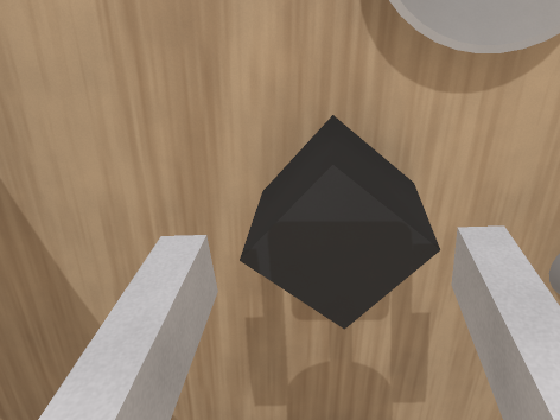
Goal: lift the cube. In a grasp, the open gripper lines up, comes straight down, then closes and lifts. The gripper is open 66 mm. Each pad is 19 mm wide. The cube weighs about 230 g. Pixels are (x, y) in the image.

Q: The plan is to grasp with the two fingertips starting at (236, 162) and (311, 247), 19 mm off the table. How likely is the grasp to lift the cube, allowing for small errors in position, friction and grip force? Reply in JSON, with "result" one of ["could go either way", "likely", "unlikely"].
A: {"result": "unlikely"}
